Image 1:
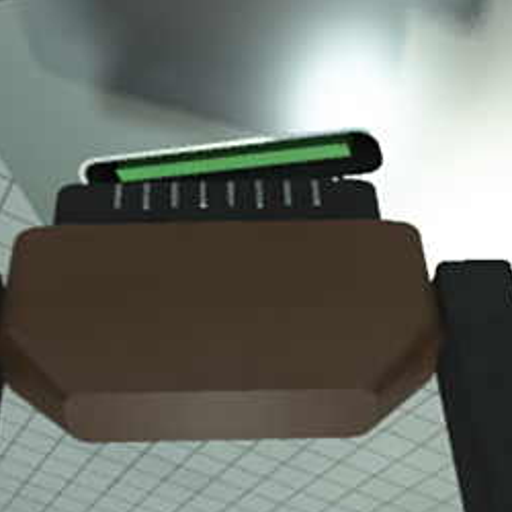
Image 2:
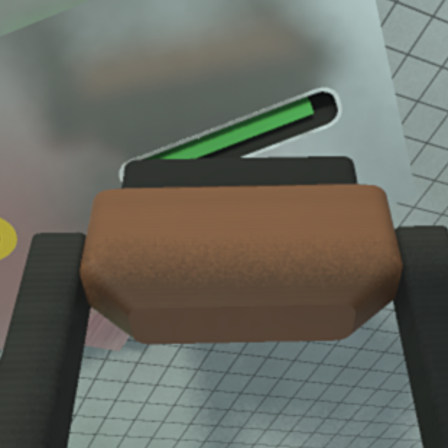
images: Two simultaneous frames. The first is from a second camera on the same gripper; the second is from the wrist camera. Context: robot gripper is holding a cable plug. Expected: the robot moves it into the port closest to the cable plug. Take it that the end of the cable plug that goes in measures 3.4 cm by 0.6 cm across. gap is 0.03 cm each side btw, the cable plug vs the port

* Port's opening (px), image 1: (228, 168)
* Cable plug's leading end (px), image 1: (217, 199)
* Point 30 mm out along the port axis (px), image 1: (177, 401)
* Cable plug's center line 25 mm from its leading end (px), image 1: (220, 397)
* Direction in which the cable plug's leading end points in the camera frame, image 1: [-0.02, -0.69, 0.72]
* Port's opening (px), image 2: (230, 143)
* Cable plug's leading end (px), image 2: (239, 171)
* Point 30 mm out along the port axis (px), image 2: (273, 293)
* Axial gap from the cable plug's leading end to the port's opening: 5.7 mm
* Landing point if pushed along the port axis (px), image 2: (232, 147)
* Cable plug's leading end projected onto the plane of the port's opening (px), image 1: (225, 162)
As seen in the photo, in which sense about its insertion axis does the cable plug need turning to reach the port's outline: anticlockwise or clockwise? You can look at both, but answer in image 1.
anticlockwise
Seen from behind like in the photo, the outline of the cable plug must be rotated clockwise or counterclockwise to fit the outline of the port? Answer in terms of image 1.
counterclockwise
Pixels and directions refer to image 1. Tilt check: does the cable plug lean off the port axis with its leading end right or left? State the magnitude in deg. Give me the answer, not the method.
Left, 9°
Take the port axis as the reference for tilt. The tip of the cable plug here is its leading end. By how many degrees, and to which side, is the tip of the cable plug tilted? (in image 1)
9° to the left
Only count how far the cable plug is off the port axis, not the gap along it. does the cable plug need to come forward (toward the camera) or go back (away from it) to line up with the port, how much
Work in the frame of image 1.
back, 0.9 mm
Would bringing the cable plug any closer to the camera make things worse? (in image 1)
Yes
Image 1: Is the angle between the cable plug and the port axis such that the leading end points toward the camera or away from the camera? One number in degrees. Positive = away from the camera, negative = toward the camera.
4
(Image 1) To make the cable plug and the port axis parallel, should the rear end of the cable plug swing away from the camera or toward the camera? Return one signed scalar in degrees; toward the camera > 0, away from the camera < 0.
-4
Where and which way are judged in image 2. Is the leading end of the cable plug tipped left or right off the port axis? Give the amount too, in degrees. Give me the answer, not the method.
Right, 10°
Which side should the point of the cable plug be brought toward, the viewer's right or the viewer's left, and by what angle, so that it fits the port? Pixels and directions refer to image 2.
The viewer's left, 10°
